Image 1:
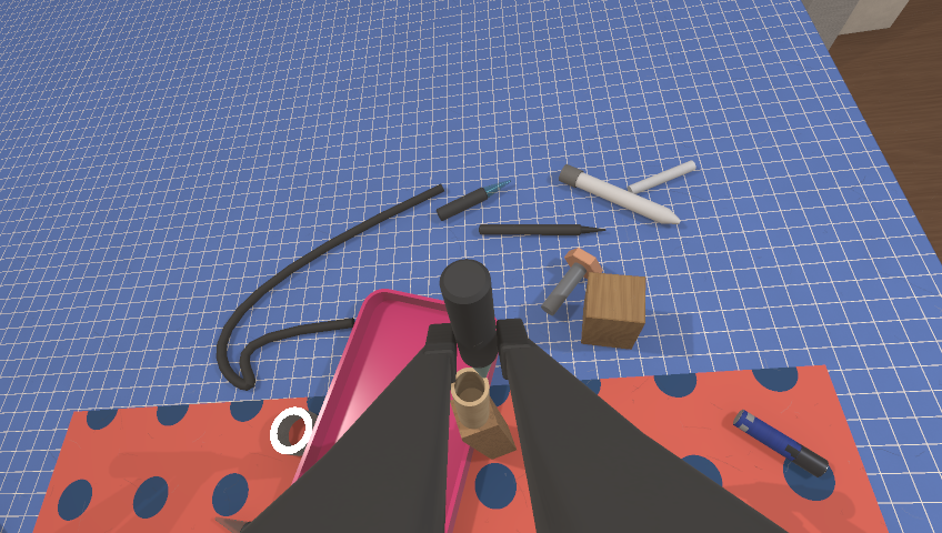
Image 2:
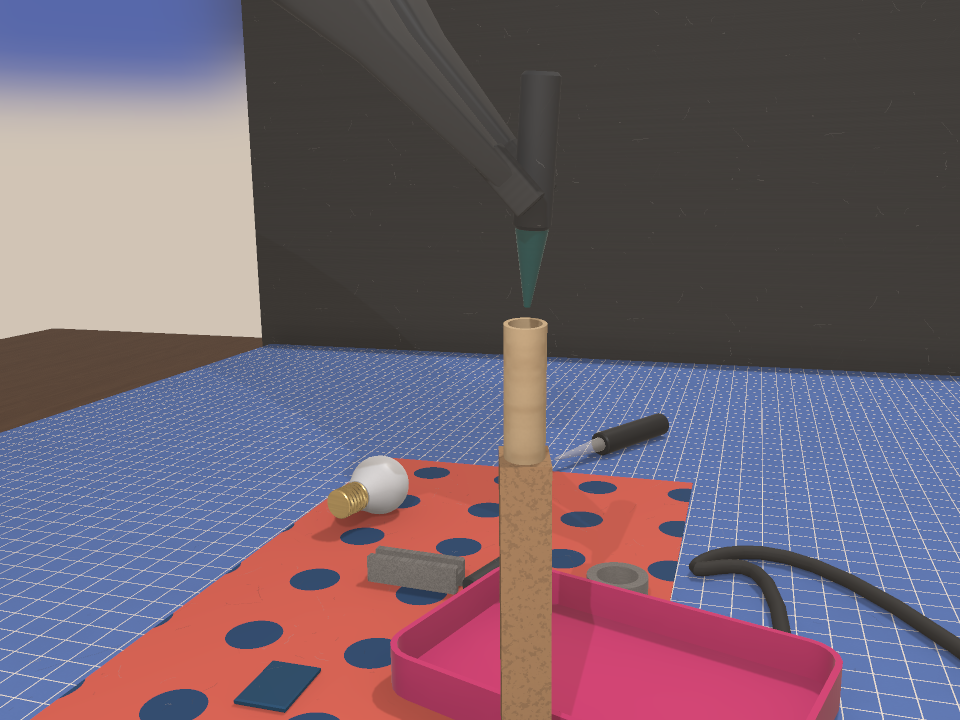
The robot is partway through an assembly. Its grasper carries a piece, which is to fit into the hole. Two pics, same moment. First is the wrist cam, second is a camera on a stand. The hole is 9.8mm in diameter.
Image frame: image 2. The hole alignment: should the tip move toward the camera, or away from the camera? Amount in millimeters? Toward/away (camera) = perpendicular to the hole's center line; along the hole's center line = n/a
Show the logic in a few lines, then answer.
Image 2: tip at [527, 306], hole at [525, 323]
Image 1: tip at [484, 375], hole at [469, 386]
Let g be the gap along the axis, d the offset away from image 2's camera, and s the offset to the right in image 2
s ≈ 0.5 mm
In image 2 it looks 4.6 mm out along the axis: 0.96 g + 0.28 d = 4.6
In image 1 it looks 4.9 mm across the axis (right is positive): -0.99 d - 0.12 s = 4.9
Solving: g = 6.3 mm, d = -5.0 mm
Final answer: 5.0 mm away

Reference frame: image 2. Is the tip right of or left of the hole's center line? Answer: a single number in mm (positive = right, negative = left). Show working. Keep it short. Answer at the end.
Tip at [527, 306], hole at [525, 323]
Gap along the axis ≈ 6.2 mm
Pushed straight in, it lands at [527, 328]
Its miss has a component of 1.7 px right
Scale that way ≈ 3.59 px/mm
Offset = 1.7 / 3.59 = 0.5 mm
Final answer: 0.5

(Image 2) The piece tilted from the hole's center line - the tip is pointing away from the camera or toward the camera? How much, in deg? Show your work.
If it were straight, the piece would be seen about 75° from end-on
It's seen about 77° from end-on
Its rear end leans 77 - 75 = 2° away from the camera, so its tip points toward the camera
Final answer: 2 degrees toward

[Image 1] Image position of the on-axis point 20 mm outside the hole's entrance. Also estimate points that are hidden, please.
[467, 368]

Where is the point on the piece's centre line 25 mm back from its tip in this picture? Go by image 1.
[478, 345]

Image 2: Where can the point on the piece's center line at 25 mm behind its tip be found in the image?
[532, 215]

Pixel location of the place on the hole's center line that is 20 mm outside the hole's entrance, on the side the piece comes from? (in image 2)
[525, 253]

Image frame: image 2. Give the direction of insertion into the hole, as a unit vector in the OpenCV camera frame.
[0.01, 0.95, 0.32]

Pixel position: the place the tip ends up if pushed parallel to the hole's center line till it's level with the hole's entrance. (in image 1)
[484, 380]

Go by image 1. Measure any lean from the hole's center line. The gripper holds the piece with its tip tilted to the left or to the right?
The tip is tilted to the right.
